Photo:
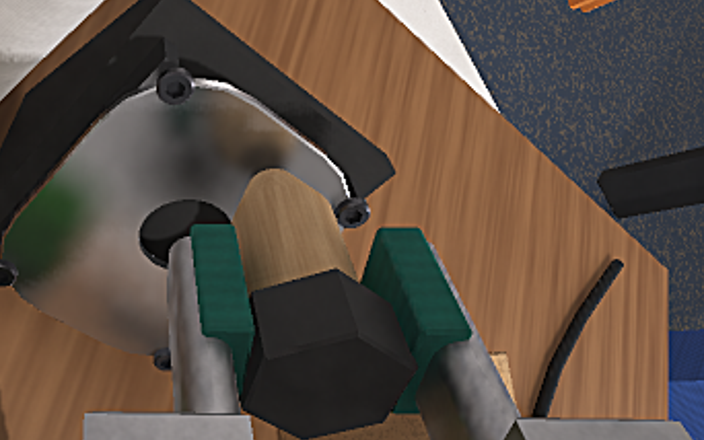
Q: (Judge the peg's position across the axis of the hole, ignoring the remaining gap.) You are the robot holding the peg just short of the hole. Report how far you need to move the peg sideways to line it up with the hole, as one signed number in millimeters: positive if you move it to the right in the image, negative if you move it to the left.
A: -17 mm

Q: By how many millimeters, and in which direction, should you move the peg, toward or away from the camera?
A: 11 mm away from the camera
